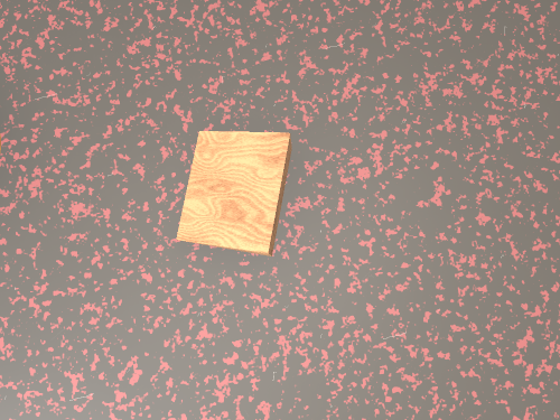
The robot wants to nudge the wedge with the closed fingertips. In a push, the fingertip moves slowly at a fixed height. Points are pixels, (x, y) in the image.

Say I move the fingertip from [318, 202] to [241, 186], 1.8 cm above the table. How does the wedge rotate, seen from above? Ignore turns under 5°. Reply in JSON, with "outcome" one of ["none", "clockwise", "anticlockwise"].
{"outcome": "none"}
